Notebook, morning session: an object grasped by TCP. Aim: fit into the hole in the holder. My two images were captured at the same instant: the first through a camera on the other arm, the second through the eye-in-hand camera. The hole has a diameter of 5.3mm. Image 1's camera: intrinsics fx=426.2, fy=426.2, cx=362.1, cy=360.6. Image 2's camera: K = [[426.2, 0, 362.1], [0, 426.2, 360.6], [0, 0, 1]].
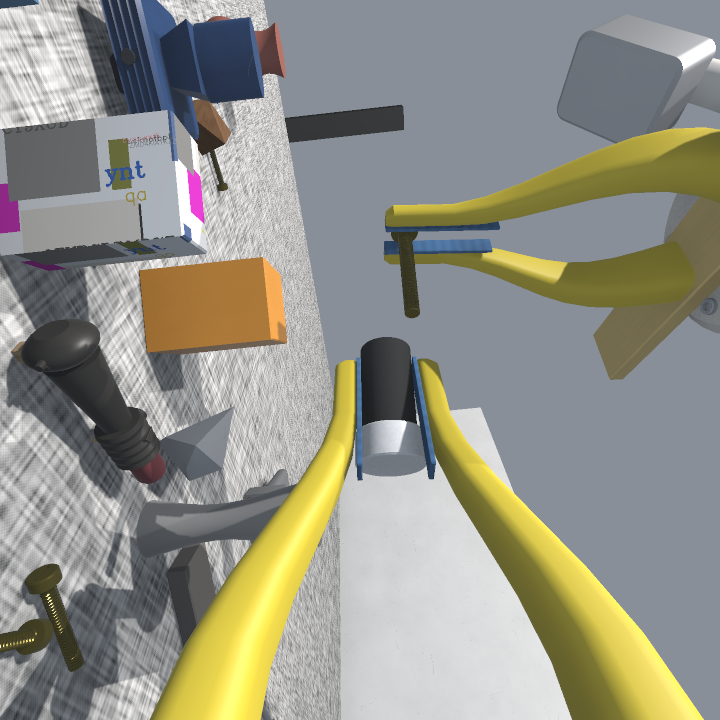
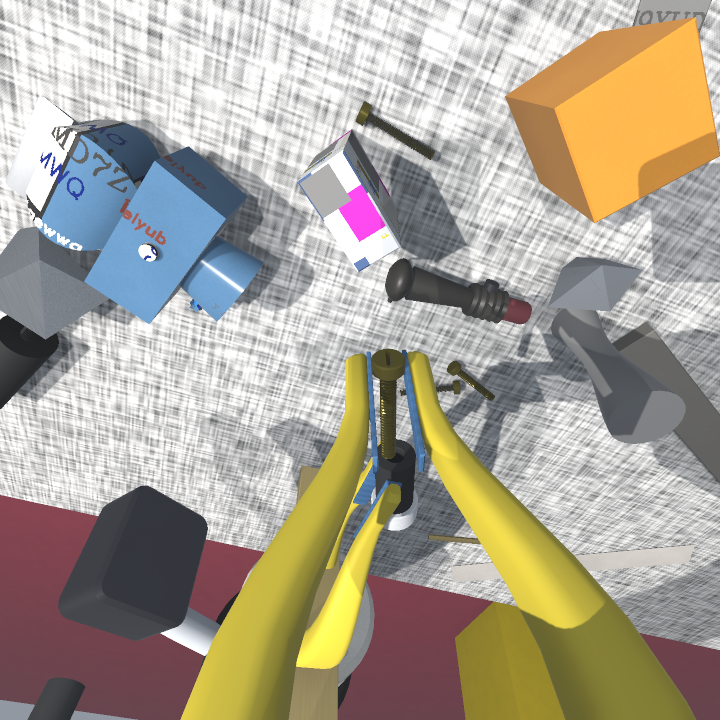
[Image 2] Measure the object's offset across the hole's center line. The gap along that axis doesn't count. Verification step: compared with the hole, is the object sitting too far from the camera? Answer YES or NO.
NO
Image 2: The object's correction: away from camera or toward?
Away from the camera.
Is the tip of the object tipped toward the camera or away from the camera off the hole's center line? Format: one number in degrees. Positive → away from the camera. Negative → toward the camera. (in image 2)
0
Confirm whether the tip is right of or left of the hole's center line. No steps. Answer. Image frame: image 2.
left
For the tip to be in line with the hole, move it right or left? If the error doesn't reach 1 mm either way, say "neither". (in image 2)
right
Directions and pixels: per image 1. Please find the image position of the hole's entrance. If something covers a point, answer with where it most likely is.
[385, 351]
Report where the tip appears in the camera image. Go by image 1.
[412, 313]
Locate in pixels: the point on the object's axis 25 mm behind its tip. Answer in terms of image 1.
[405, 243]
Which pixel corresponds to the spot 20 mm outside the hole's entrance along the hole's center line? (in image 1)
[381, 288]
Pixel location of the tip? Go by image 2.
[388, 453]
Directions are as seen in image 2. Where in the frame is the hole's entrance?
[395, 454]
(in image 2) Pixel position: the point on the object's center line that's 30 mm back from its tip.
[388, 365]
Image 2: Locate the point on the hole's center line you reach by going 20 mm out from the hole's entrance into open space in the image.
[395, 405]
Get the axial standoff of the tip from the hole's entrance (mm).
9 mm
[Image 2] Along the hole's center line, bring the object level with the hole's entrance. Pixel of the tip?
[388, 475]
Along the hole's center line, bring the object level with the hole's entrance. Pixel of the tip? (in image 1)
[415, 344]
